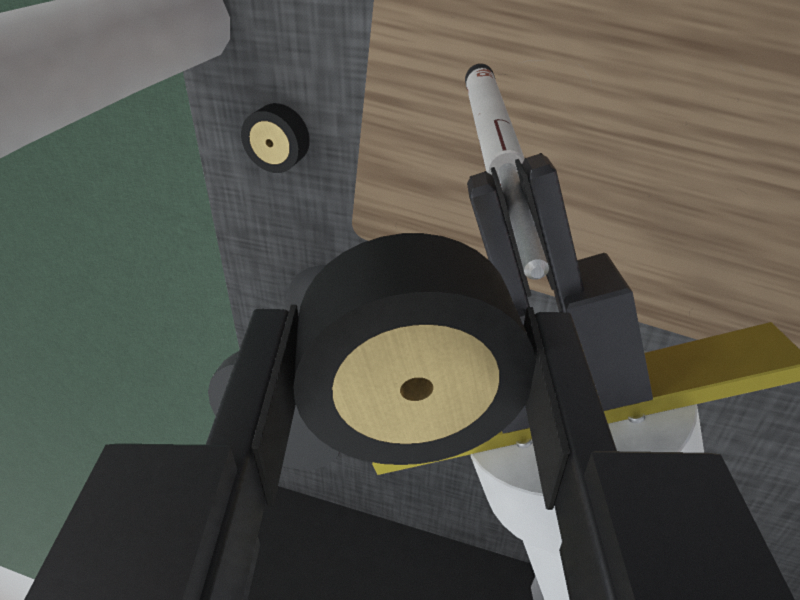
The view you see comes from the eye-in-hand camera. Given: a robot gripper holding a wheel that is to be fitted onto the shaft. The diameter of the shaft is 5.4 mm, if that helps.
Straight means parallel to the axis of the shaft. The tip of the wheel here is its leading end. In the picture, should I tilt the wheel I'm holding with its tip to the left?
No
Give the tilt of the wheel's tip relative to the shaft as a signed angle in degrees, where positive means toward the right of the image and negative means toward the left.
-7°
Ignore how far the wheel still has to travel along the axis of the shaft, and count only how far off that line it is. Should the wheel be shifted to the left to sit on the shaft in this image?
No
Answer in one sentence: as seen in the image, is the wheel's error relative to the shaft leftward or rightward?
Its error is leftward.
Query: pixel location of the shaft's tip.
(537, 272)
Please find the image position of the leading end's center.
(405, 322)
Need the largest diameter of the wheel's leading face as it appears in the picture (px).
212
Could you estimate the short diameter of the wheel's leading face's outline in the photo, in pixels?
163
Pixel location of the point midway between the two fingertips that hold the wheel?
(411, 334)
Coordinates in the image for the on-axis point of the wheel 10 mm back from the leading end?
(411, 355)
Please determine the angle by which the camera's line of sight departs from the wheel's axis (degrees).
40
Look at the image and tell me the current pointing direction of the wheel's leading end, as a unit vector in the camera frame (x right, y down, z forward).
[-0.10, -0.60, 0.79]
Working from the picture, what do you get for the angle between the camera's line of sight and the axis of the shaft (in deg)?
37
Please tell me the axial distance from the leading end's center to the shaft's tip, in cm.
1.42
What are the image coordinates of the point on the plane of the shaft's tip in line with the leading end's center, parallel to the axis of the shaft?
(406, 282)
